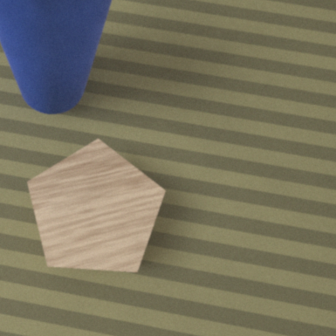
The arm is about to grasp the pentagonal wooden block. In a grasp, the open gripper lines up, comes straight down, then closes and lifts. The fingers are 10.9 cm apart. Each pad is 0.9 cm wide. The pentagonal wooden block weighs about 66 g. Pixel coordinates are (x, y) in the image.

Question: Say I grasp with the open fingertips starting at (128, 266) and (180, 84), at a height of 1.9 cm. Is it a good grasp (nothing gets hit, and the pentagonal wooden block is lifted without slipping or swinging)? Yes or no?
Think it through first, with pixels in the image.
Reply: Way in: a finger hits the pentagonal wooden block at (125, 264).
Answer: No
